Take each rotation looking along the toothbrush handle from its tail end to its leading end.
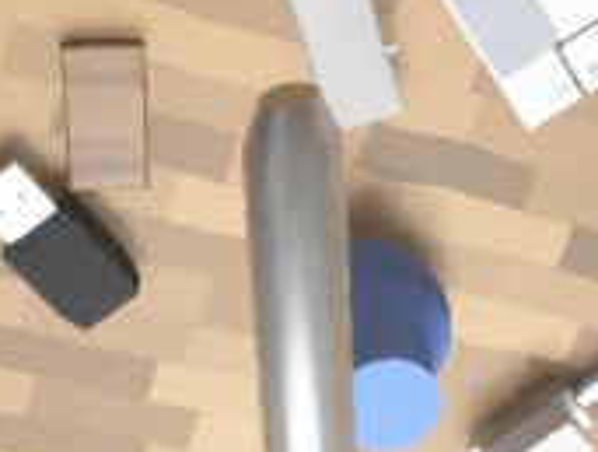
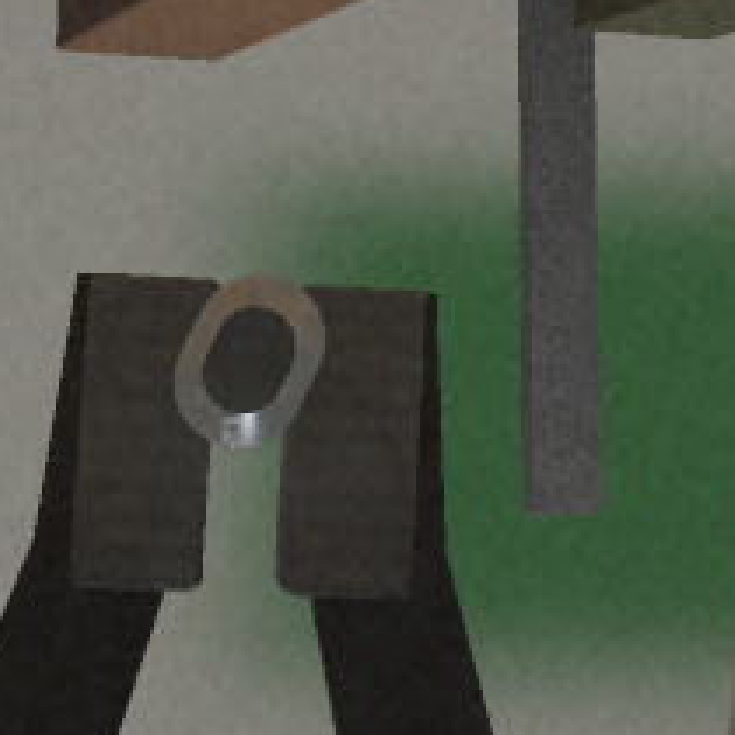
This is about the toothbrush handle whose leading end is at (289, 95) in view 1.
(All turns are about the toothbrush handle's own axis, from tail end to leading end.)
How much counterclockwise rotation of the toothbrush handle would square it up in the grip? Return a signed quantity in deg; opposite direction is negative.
-22
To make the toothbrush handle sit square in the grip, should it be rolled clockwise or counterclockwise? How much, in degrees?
Clockwise, 22°
